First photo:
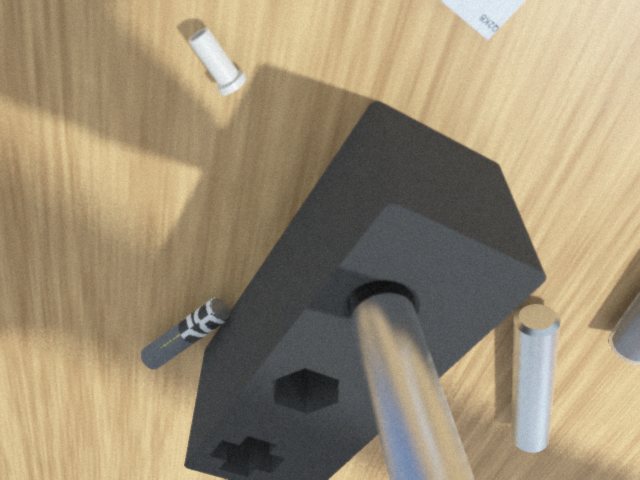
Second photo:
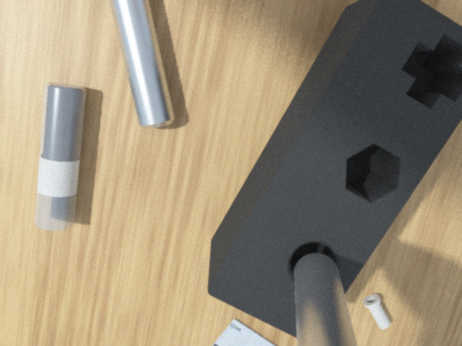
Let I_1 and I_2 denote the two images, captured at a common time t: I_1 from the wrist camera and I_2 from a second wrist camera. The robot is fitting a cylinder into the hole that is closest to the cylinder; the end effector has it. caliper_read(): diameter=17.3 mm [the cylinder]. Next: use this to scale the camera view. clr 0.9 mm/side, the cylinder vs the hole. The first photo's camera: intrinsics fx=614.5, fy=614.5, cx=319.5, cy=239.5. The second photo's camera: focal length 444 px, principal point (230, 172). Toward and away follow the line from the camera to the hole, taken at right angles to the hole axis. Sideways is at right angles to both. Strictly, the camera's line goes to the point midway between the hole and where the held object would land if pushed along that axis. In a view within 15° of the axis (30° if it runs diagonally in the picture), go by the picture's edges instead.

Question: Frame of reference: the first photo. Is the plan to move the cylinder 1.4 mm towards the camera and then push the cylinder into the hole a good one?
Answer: Not yet. That move goes the wrong way. Tilt the cylinder's tail end 8° left, pivoting on its tip. Shift the cylinder 1.4 mm away from the camera. Then guide it straight in.
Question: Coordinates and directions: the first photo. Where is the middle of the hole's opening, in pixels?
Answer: (381, 307)
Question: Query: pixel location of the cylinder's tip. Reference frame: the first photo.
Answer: (381, 311)
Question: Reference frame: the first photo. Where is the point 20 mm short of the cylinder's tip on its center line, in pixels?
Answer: (398, 369)
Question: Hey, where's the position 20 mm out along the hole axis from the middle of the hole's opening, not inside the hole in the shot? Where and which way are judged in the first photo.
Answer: (387, 365)
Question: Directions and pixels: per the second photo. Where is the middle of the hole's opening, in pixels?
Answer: (313, 265)
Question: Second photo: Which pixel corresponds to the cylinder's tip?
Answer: (315, 271)
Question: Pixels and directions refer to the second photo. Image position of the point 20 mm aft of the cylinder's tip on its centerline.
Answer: (319, 295)
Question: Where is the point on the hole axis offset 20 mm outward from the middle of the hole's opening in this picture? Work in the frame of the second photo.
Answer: (324, 289)
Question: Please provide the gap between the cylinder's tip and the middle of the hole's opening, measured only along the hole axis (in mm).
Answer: 2.6
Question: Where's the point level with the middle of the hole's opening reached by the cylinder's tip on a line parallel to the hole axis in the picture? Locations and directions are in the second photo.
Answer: (314, 268)
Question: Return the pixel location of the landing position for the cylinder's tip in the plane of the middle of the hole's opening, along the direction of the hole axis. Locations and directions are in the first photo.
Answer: (380, 304)
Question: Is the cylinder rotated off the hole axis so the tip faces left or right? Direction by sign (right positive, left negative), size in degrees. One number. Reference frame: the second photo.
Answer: +7
